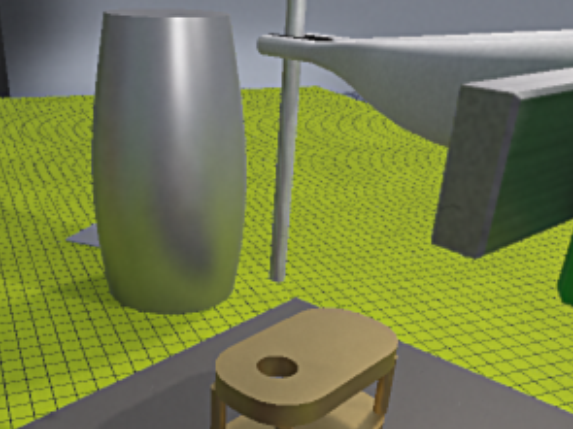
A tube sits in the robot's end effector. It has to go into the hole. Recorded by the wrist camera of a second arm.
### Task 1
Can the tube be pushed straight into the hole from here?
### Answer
Yes. It's lined up and straight, so slide it straight in.
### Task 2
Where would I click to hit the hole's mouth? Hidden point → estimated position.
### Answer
[277, 366]
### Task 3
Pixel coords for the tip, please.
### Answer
[276, 278]
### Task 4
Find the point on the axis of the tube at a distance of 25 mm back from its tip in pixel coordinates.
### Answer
[283, 190]
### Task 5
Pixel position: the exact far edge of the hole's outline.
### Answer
[278, 355]
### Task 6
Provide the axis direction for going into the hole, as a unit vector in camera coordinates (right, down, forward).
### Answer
[-0.02, 0.87, 0.50]
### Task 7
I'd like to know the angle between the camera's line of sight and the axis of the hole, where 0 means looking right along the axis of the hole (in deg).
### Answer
58
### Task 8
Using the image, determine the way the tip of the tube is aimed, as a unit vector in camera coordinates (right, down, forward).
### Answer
[-0.02, 0.87, 0.50]
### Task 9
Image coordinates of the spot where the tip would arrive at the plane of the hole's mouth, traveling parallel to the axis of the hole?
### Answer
[270, 367]
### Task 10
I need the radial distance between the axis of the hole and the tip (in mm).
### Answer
2
